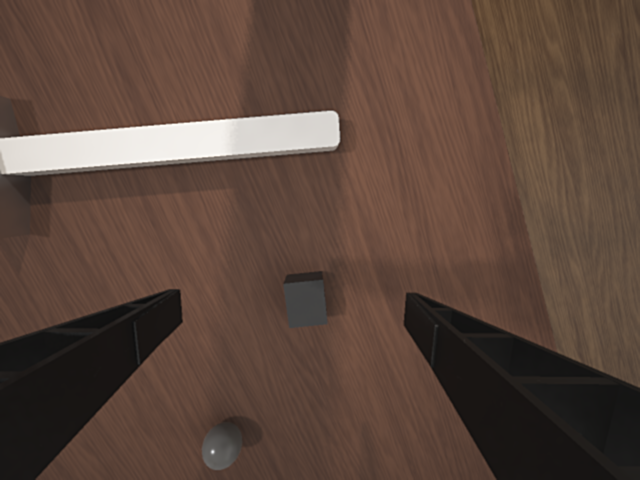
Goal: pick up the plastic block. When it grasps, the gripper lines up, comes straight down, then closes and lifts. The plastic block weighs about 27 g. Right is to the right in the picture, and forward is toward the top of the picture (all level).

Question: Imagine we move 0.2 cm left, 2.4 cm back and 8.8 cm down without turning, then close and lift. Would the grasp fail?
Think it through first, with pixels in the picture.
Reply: Open fingertips: (236, 288) and (365, 290)
Their height above the table: 2.1 cm
Way in: clear.
The fingers overlap it by 0.4 cm from their tips.
Width at the pads: 3.3 cm
Once gripped, the pads press on it head-on.
Weight: about 27 g
Center of mass: (306, 298), 1.2 cm horizontally from the middle of where it's gripped
The pads can hold that.
Answer: No

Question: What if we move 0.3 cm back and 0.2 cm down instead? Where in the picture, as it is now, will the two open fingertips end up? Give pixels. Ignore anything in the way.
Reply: (185, 310) and (402, 313)

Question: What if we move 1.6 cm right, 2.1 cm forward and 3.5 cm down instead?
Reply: (235, 246) and (414, 249)

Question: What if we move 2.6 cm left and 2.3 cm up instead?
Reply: (84, 330) and (356, 334)

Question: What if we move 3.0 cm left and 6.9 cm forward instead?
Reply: (95, 151) and (343, 157)

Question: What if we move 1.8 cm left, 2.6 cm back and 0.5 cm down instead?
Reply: (155, 350) and (362, 352)

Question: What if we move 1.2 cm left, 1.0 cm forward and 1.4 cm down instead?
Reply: (170, 276) and (373, 279)

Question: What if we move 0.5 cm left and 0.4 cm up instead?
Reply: (167, 309) and (397, 312)
